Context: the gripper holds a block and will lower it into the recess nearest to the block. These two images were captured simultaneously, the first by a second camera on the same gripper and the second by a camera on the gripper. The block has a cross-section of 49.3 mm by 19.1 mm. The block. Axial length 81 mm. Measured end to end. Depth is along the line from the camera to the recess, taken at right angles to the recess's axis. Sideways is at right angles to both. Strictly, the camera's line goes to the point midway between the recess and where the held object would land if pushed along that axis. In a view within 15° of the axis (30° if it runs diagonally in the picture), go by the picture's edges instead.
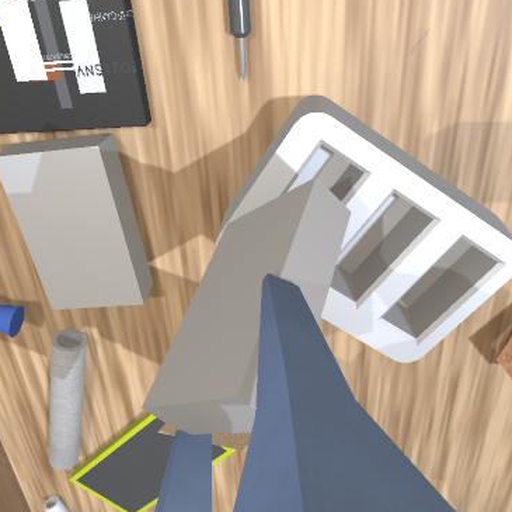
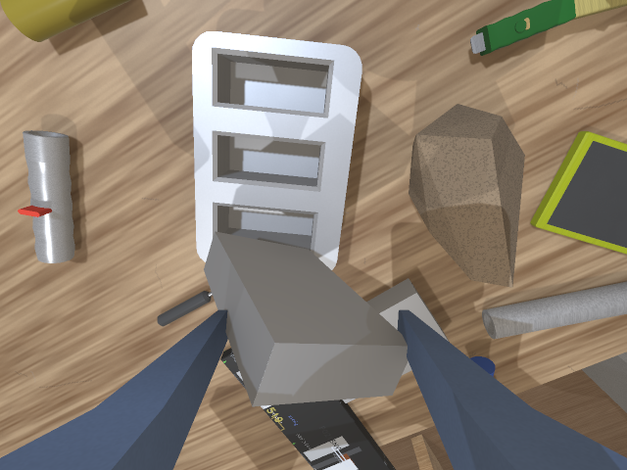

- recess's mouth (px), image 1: (305, 209)
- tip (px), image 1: (284, 218)
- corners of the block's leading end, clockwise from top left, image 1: (227, 223), (316, 176), (351, 212), (259, 251)
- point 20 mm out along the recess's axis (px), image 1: (305, 232)
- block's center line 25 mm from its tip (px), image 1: (265, 269)
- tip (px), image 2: (259, 258)
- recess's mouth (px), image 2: (264, 229)
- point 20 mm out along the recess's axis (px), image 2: (258, 243)
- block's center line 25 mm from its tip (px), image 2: (276, 282)
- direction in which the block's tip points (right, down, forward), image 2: [-0.43, -0.34, 0.84]
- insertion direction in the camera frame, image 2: [0.01, -0.34, 0.94]
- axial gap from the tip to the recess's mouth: 17.8 mm
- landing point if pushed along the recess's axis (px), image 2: (264, 245)
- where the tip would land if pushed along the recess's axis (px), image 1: (286, 199)
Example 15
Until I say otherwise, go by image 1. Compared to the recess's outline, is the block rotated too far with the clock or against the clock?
with
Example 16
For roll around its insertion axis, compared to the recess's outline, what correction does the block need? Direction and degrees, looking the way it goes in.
Counterclockwise 15°
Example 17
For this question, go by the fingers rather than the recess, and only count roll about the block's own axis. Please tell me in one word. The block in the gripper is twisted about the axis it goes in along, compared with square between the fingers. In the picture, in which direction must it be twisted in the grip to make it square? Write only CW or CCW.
CCW
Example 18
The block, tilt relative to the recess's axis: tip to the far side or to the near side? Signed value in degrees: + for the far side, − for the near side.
-23
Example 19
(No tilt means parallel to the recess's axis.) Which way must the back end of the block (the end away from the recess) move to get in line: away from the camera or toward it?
Toward it
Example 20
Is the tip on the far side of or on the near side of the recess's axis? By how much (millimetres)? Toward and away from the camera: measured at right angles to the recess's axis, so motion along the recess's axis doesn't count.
4.3 mm to the near side
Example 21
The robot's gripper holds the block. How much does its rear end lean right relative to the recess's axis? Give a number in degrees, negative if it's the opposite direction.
-13
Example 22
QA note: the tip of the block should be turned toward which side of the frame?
Left
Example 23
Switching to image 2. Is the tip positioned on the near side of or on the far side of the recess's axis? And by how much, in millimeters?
8.4 mm to the far side
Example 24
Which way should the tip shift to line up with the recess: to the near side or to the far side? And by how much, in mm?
8.4 mm to the near side
